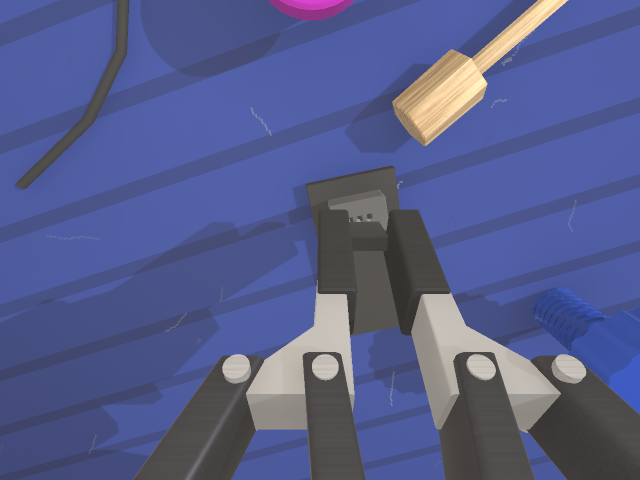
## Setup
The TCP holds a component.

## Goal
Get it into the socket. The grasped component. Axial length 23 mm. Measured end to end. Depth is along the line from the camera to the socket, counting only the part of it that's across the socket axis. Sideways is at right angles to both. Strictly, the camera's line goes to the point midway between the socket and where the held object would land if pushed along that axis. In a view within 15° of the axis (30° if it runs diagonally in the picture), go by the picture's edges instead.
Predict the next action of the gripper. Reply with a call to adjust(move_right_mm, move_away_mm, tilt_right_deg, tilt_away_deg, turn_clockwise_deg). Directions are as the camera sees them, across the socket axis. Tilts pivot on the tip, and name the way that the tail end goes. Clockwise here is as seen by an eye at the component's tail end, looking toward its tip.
adjust(0.9, 0.2, 0, 0, -12)
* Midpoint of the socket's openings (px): (359, 218)
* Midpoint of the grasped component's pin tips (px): (357, 220)
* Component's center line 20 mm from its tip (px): (366, 240)
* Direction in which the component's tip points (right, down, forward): [-0.03, -0.35, 0.93]
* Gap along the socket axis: 1.6 mm
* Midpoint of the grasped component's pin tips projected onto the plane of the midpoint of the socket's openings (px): (357, 219)
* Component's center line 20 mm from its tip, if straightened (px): (366, 240)
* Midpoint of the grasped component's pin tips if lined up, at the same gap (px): (360, 219)
